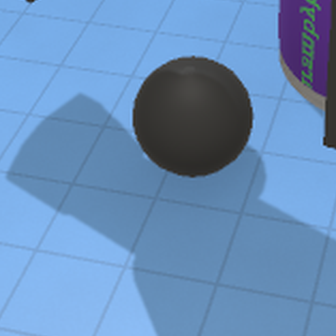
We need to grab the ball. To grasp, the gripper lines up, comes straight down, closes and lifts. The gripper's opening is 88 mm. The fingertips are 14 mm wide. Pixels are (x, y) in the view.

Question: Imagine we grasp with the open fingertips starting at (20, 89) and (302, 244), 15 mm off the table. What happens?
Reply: A finger catches its edge, and pushes it aside.
